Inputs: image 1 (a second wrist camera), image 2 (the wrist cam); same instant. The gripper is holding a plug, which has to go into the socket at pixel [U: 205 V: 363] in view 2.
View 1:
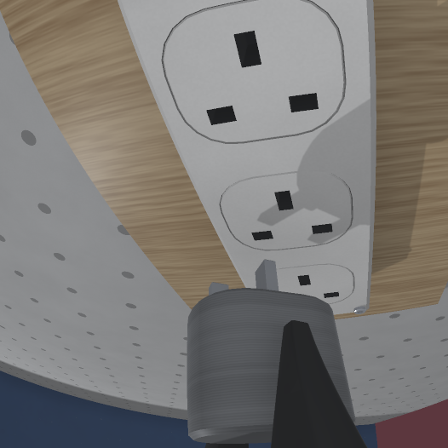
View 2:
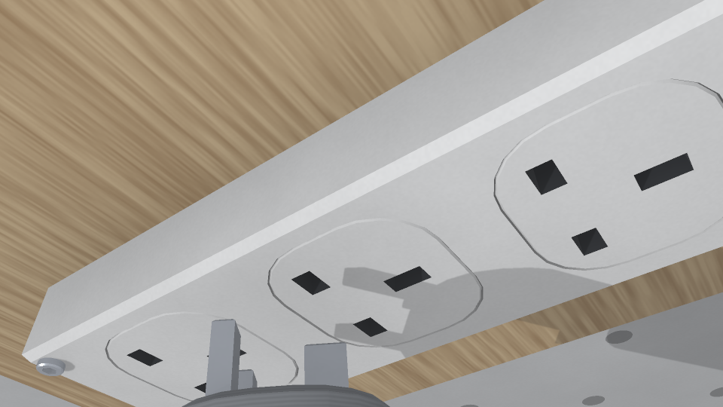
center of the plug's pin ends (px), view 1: (256, 276)
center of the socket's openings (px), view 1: (306, 288)
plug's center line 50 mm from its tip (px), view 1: (270, 421)
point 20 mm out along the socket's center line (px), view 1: (308, 327)
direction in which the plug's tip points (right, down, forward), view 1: [-0.14, -0.70, 0.70]
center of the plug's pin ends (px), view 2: (286, 349)
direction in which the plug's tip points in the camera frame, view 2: [-0.07, -0.79, 0.61]
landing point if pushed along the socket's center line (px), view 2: (291, 283)
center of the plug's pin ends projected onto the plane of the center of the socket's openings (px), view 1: (258, 241)
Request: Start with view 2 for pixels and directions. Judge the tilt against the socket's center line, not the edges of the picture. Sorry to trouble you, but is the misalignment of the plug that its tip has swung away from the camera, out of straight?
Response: No
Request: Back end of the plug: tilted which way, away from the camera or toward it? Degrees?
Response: Away from the camera, 4°
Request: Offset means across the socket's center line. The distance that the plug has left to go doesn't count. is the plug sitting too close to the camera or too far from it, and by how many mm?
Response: too close to the camera, 38 mm
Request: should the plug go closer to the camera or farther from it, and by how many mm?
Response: farther from the camera, 38 mm
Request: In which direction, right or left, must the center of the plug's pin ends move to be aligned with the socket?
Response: left
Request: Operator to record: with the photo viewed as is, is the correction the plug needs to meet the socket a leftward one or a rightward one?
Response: Leftward
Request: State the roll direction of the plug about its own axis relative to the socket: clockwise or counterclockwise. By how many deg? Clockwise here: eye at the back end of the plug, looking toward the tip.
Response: clockwise, 35°
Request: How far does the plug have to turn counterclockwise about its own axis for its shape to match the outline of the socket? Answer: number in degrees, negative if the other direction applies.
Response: 35
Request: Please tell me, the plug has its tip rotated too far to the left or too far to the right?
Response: Too far to the left.
